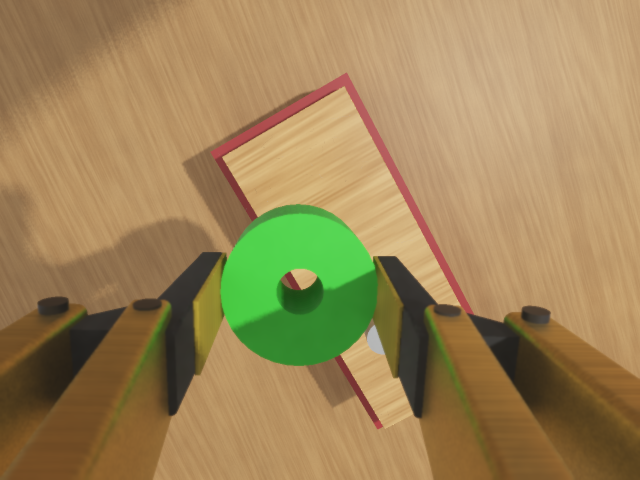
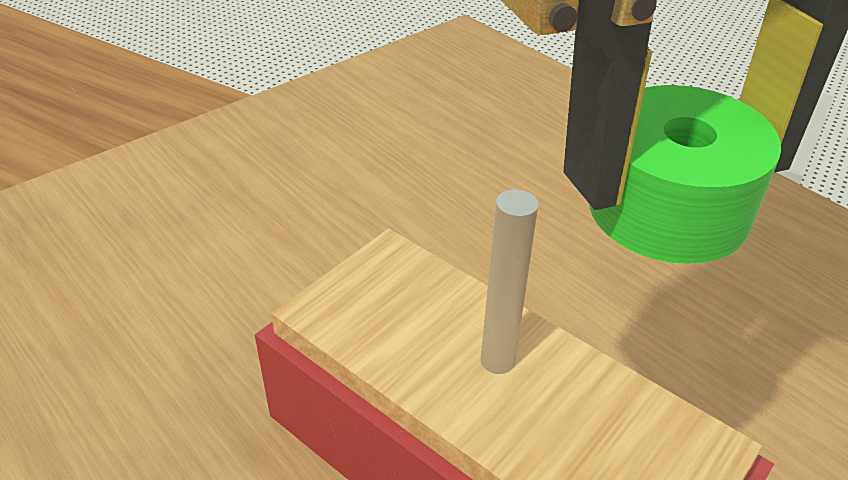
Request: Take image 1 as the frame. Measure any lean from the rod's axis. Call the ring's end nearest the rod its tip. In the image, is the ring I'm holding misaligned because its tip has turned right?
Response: No
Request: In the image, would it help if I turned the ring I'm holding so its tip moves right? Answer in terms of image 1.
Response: Yes
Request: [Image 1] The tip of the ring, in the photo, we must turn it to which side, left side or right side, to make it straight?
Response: right
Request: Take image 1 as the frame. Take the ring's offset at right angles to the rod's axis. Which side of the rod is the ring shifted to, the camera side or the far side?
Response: The camera side, 30.1 mm.
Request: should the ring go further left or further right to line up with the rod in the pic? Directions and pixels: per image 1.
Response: further right
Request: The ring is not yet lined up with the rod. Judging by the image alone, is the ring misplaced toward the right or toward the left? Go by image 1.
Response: Toward the left
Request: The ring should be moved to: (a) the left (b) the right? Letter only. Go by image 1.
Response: b
